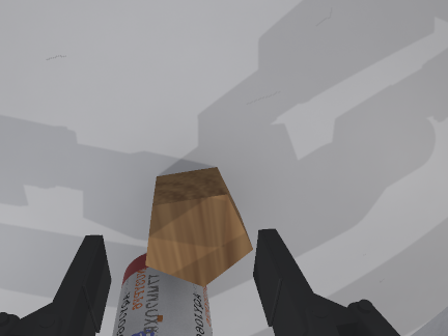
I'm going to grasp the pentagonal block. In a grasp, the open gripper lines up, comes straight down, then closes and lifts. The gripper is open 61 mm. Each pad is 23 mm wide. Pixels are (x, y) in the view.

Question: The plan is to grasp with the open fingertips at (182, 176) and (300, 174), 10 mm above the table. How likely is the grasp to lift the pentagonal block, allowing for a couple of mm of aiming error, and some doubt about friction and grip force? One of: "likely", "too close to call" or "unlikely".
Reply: unlikely
